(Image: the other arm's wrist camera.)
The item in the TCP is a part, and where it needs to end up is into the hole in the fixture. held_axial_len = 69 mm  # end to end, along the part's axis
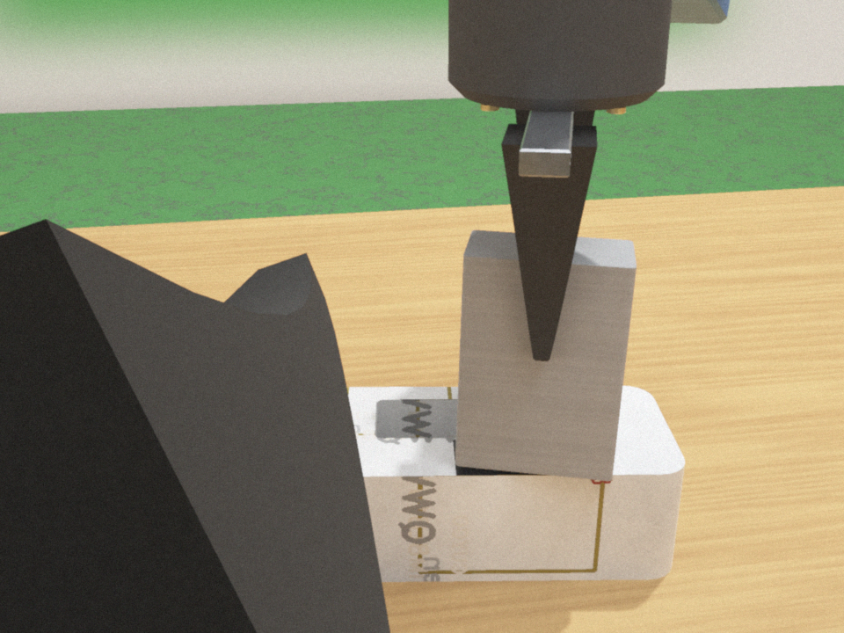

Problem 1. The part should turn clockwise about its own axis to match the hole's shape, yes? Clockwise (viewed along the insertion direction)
no

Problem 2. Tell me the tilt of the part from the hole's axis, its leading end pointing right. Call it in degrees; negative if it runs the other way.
-1

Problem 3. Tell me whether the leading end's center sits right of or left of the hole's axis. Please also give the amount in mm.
right, 28 mm

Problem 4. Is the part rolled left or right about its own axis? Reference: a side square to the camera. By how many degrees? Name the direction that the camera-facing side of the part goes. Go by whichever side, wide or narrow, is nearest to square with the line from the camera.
left, 1 degree

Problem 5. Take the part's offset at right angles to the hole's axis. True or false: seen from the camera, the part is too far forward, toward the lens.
True
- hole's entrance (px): [450, 417]
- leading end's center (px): [534, 453]
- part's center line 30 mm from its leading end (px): [541, 368]
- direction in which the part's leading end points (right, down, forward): [-0.02, 0.92, 0.39]
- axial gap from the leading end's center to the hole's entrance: 1 mm
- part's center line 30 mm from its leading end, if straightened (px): [539, 368]
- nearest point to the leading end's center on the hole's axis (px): [450, 414]
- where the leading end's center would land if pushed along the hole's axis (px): [534, 457]
